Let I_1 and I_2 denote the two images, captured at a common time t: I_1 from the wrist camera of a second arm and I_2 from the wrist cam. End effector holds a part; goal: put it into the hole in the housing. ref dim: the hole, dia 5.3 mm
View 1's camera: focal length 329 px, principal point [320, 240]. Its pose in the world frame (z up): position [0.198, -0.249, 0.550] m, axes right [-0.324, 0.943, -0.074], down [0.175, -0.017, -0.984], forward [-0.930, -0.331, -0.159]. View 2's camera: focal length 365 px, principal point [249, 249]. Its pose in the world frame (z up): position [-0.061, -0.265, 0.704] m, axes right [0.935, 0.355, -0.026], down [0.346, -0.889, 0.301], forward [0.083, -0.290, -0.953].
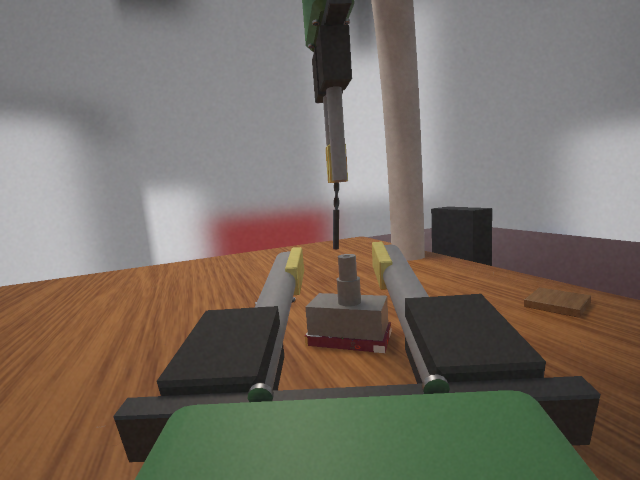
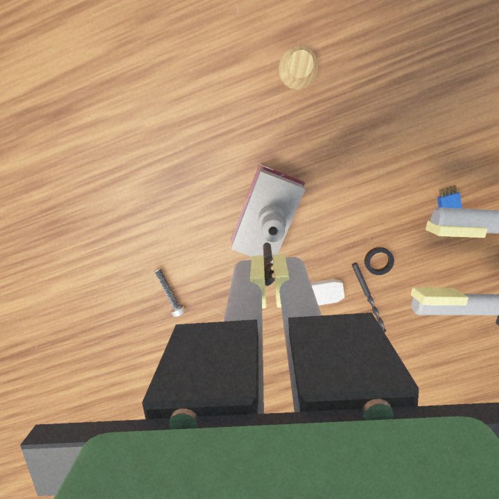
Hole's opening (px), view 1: [346, 255]
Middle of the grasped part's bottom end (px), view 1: [335, 249]
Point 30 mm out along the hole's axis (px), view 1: [344, 215]
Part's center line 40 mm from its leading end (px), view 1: [336, 195]
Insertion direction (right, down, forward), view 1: [0.07, 0.98, 0.16]
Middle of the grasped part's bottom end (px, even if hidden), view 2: [267, 246]
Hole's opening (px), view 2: [273, 231]
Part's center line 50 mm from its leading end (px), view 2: [269, 270]
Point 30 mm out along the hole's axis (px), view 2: [275, 246]
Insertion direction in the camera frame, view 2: [0.03, -0.30, 0.95]
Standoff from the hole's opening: 4.8 mm
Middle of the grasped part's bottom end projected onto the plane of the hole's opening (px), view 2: [266, 243]
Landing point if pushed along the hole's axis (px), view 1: [336, 255]

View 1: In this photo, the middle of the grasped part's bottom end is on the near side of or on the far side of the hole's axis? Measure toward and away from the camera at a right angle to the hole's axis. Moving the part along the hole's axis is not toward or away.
Far side

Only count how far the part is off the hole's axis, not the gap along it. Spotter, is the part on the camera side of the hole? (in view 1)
No

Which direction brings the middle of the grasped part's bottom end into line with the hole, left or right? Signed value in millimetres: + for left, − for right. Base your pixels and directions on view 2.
-4.4

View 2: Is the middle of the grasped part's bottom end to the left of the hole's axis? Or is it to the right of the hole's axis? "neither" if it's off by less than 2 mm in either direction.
Left
